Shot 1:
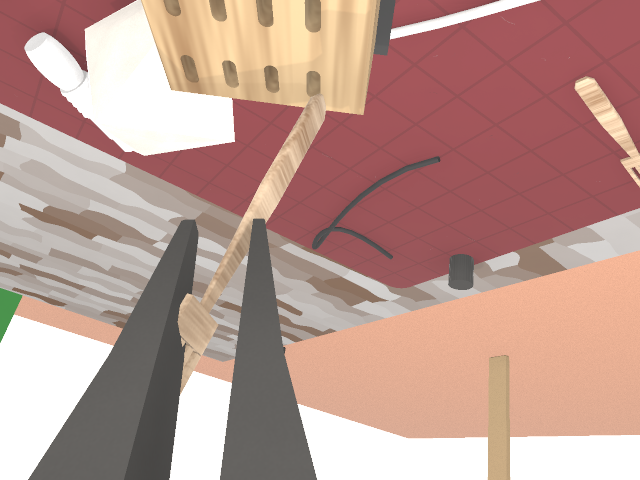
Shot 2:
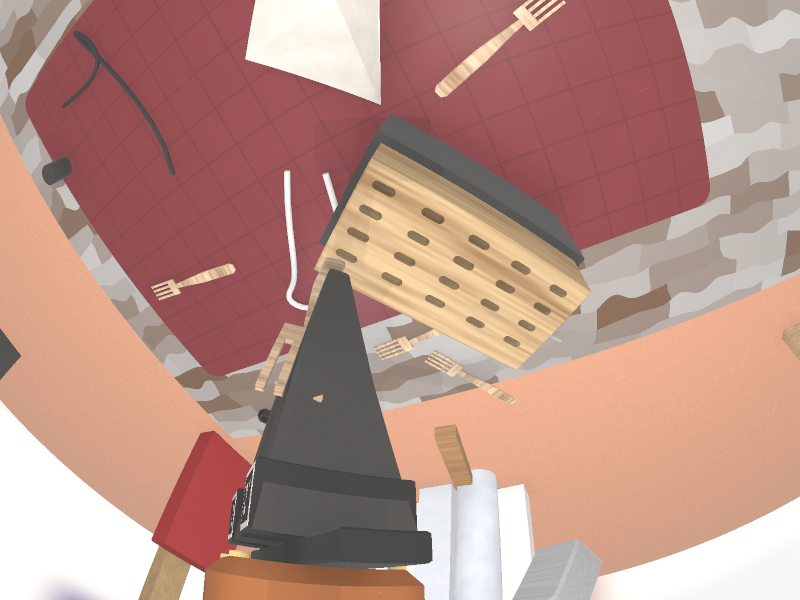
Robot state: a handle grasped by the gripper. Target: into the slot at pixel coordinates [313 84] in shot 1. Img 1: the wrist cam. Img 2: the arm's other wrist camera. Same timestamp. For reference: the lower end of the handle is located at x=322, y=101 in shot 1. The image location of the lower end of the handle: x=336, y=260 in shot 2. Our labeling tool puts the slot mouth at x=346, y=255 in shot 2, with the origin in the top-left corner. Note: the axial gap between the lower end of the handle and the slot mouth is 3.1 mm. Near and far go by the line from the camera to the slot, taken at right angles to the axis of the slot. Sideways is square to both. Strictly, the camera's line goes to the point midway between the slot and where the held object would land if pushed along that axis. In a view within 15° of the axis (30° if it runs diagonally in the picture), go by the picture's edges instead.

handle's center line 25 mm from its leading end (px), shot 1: x=292, y=153
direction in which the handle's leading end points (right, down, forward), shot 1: [0.39, -0.80, 0.45]
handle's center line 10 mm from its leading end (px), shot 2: x=333, y=265
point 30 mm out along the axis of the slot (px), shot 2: x=334, y=284
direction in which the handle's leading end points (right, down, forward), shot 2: [-0.04, -0.38, 0.92]
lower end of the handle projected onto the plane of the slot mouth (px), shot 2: x=337, y=257
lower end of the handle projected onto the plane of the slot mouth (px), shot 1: x=323, y=94
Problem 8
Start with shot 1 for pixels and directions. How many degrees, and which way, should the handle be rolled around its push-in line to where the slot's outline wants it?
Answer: 13° clockwise.
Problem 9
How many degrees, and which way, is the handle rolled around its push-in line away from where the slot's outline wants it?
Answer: 13° counterclockwise.
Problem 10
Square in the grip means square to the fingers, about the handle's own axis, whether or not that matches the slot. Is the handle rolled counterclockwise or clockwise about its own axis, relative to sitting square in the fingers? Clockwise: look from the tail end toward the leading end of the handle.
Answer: counterclockwise
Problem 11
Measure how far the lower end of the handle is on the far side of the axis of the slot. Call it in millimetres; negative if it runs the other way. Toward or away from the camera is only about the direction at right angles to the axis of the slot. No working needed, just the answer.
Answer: 3
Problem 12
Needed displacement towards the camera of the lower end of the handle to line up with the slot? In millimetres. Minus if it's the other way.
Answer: 3
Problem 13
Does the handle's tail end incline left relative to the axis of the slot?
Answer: yes
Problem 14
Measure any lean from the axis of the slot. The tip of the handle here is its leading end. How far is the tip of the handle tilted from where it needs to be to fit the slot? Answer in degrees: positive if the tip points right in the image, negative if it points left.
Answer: +14°
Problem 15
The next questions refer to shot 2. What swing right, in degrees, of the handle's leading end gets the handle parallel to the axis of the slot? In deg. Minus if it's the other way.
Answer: 1
